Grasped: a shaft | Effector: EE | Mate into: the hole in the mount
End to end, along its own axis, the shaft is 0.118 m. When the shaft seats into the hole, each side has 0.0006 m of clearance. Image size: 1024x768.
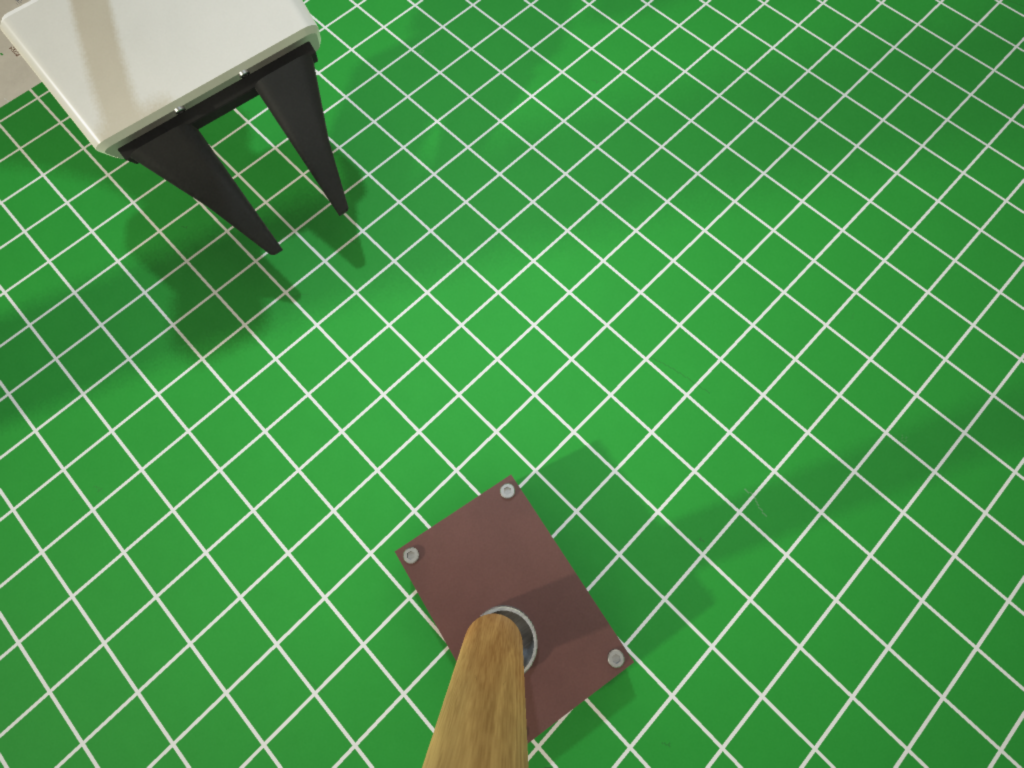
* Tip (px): (493, 644)
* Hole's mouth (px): (503, 643)
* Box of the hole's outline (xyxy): [473, 610, 533, 677]
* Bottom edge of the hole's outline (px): (503, 677)
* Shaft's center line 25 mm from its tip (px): (490, 666)

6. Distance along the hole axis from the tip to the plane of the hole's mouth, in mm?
Can't tell exactly from nearly end-on: about 0 to 20 mm. A look from the side would help.
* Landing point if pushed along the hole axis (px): (493, 643)
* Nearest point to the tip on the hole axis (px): (503, 645)

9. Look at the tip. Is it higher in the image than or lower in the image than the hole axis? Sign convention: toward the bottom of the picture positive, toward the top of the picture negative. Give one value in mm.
-0.1

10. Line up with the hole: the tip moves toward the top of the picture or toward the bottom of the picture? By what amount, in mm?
0.1 mm down

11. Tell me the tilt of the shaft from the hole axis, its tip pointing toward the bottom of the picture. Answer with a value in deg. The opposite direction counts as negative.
-7.0

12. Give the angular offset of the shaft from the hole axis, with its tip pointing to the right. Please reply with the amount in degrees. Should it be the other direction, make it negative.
-0.1
